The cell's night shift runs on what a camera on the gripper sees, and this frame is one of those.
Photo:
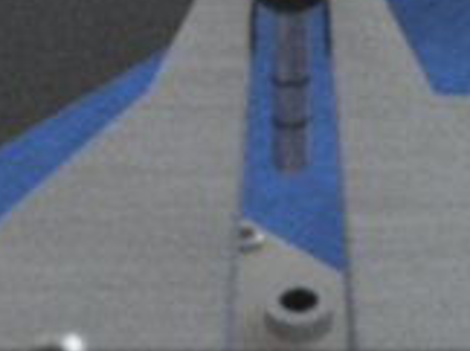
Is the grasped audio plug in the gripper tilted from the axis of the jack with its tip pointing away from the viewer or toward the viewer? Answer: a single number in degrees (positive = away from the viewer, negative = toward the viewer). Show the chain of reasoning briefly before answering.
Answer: If it were straight, the grasped audio plug would be seen about 58° from end-on
It's seen about 57° from end-on
Its tail end leans 58 - 57 = 1° toward the viewer, so its tip points away from the viewer
Final answer: 1
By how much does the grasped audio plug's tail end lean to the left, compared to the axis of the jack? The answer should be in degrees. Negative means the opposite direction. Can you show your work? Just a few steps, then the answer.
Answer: Tip at (290, 167)
20 mm back along its center line: (290, 57)
If it were straight, that would be at (286, 57)
The difference has a component of 3.1 px to the right
At about 6.44 px/mm, that's 3.1 / 6.44 = 0.5 mm
Its tail end leans asin(0.5 / 20) = 1° that way, so its tip points to the left
Final answer: -1
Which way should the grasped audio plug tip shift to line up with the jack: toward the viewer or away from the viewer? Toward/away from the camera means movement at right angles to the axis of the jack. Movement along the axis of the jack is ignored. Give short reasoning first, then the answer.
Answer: Tip at (290, 167), jack at (298, 300)
Gap along the axis ≈ 25.1 mm
Pushed straight in, it lands at (293, 294)
Its miss has a component of 6.6 px away from the viewer
Scale that way ≈ 3.74 px/mm
Offset = 6.6 / 3.74 = 1.8 mm
Final answer: Toward
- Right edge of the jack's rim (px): (318, 299)
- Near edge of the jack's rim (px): (299, 313)
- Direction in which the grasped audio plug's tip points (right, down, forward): [0.00, 0.92, 0.40]
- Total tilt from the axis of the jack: 2°
